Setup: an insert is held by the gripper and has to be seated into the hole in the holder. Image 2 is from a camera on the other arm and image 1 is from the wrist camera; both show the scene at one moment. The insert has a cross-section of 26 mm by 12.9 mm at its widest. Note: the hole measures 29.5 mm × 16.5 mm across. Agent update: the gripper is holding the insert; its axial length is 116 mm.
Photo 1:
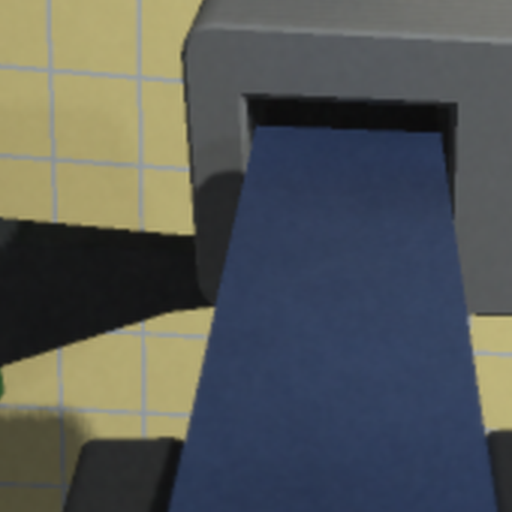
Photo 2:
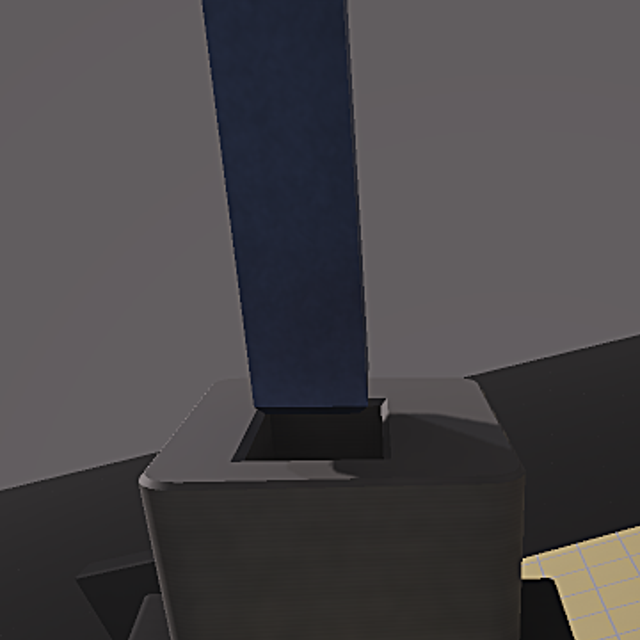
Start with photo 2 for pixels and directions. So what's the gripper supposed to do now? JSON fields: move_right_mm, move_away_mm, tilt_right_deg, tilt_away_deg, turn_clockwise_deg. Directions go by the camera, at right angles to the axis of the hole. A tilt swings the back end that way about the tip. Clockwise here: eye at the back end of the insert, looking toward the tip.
{"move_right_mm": -0.3, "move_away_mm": 0.0, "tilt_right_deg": 0, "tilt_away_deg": 0, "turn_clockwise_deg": 0}
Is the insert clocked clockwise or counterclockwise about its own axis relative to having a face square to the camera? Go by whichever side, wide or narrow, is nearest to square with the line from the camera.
clockwise
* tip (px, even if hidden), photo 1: (349, 171)
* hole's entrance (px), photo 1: (350, 160)
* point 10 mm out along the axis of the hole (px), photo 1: (349, 182)
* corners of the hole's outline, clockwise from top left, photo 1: (245, 99), (451, 108), (448, 216), (251, 210)
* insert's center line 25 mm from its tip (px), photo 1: (347, 232)
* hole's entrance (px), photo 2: (319, 425)
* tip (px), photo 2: (318, 391)
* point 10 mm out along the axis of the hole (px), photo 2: (312, 346)
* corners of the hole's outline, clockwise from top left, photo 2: (268, 400), (381, 399), (383, 456), (240, 459)
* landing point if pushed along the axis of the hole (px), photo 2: (321, 425)
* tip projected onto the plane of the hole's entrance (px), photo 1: (350, 161)
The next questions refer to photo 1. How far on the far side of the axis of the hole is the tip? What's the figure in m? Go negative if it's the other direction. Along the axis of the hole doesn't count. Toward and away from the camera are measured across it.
0.000
